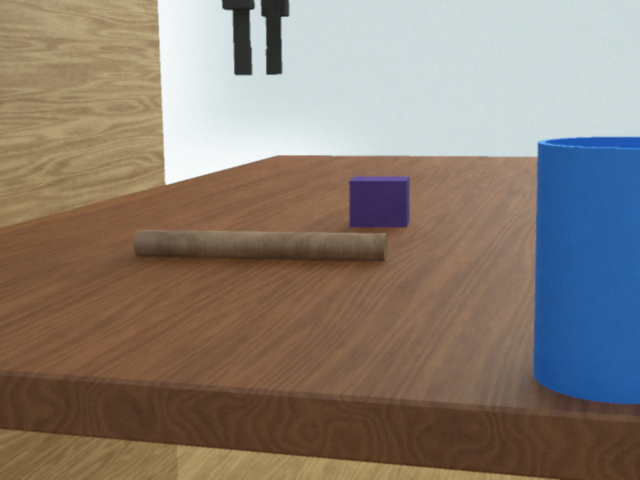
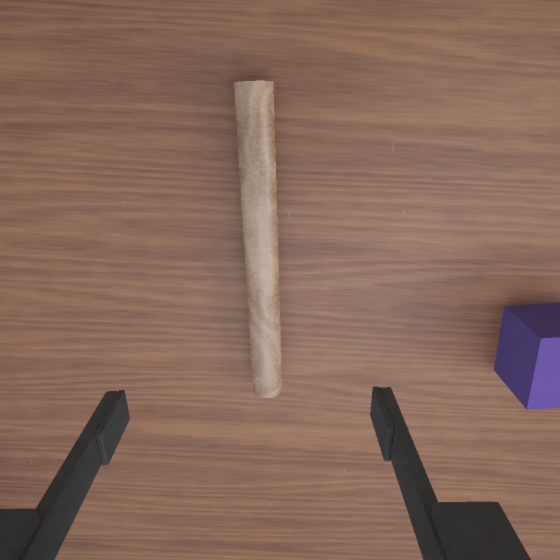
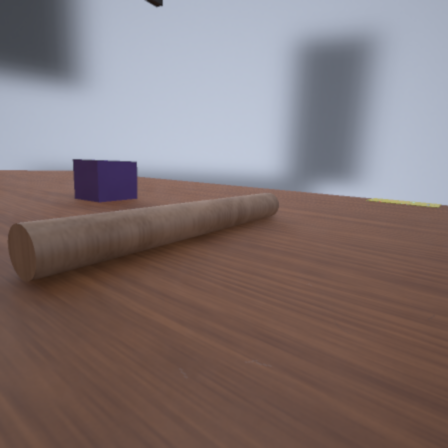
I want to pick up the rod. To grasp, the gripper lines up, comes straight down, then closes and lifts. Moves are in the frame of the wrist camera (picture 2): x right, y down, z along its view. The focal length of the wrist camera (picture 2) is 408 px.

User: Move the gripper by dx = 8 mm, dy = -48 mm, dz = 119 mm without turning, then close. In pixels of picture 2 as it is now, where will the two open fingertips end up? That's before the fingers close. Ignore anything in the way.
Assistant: (213, 267) and (341, 265)

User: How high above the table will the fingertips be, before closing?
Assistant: 9 mm

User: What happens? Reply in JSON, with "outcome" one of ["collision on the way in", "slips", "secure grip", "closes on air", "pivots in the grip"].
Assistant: {"outcome": "secure grip"}
